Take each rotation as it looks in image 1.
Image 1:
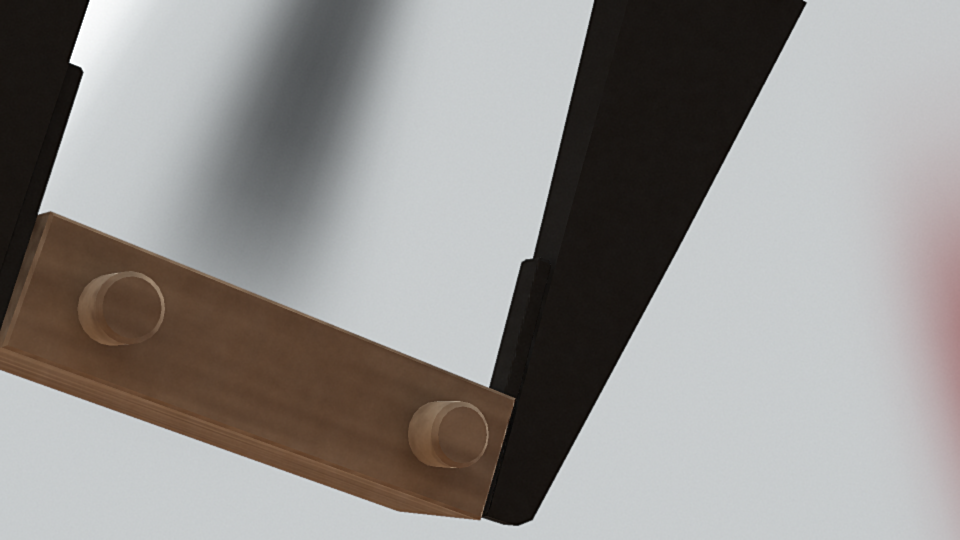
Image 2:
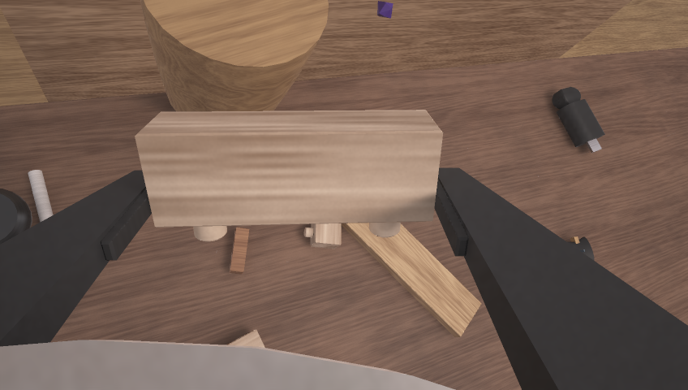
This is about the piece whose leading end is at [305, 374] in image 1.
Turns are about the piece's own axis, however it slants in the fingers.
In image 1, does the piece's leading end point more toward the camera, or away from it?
toward
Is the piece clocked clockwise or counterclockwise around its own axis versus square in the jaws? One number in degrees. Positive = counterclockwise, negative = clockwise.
-2
